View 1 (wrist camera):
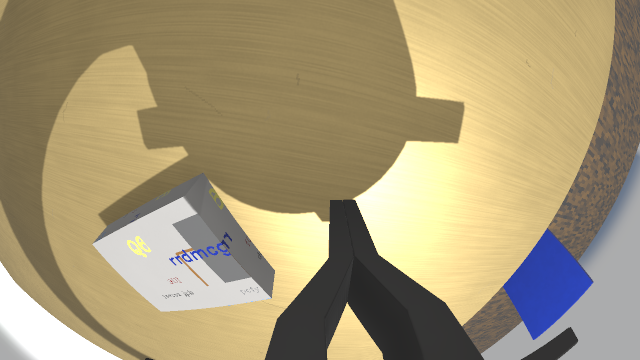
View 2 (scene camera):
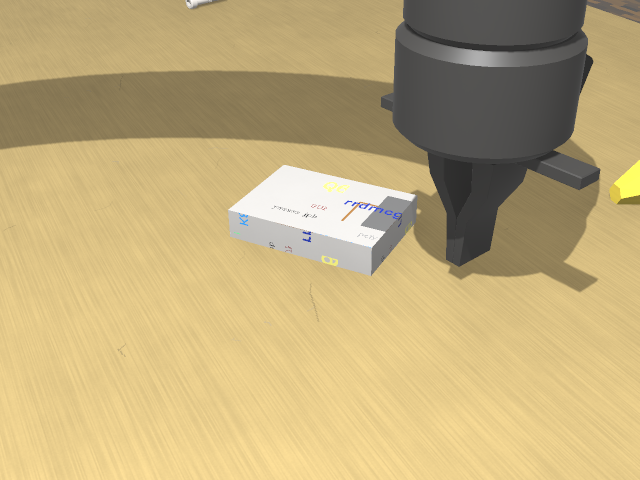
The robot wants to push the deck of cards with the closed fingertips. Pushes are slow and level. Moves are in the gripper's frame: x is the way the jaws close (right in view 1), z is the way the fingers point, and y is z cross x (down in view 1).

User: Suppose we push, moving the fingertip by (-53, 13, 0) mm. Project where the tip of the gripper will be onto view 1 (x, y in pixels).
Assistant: (211, 250)

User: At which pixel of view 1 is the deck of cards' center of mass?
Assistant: (173, 261)

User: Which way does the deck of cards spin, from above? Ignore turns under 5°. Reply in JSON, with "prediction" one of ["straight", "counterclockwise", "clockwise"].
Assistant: {"prediction": "straight"}
